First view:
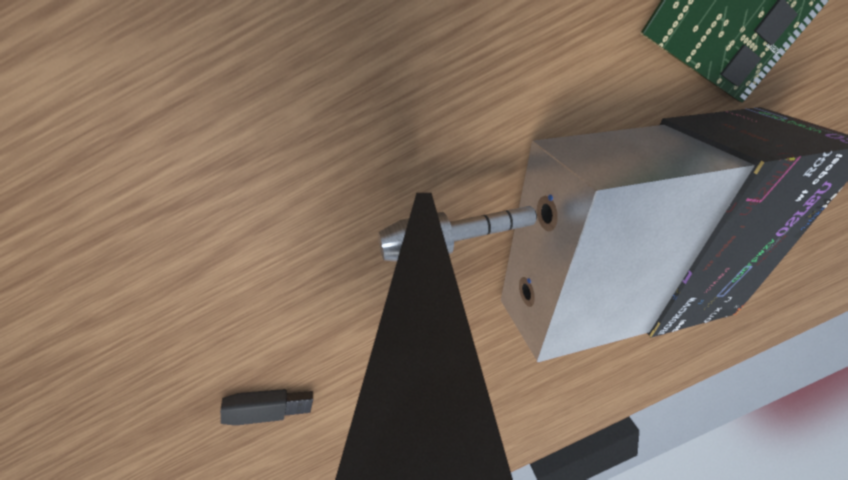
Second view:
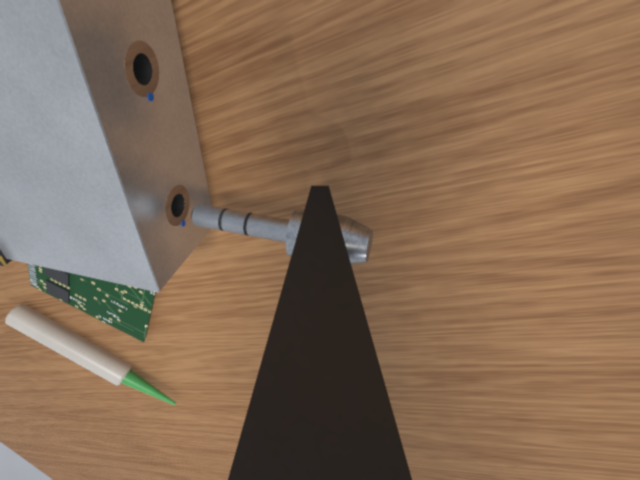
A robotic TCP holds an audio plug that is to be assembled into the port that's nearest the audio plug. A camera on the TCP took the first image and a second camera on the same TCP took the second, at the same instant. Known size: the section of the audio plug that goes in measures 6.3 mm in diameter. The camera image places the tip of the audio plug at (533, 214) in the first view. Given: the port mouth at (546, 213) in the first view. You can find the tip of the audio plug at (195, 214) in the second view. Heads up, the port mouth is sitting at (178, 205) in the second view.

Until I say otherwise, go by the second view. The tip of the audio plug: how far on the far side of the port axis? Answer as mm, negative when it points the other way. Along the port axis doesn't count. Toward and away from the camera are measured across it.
0.0
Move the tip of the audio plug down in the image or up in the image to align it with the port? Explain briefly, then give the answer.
Leading end at (195, 214), port at (178, 205)
Gap along the axis ≈ 5.9 mm
Pushed straight in, it lands at (177, 211)
Its miss has a component of 5.7 px down in the image
Scale that way ≈ 3.49 px/mm
Offset = 5.7 / 3.49 = 1.6 mm
Answer: Up
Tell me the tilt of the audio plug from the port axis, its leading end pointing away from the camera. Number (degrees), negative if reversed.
2
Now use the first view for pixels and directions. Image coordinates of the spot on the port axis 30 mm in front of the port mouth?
(461, 228)
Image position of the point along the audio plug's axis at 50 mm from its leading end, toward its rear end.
(381, 246)
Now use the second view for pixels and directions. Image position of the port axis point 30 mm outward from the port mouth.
(276, 222)
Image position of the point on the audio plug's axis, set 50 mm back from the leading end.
(368, 245)
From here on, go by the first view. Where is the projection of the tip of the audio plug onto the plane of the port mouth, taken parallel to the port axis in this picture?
(549, 212)
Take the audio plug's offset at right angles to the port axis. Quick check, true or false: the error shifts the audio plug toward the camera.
True
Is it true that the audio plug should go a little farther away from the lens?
Yes
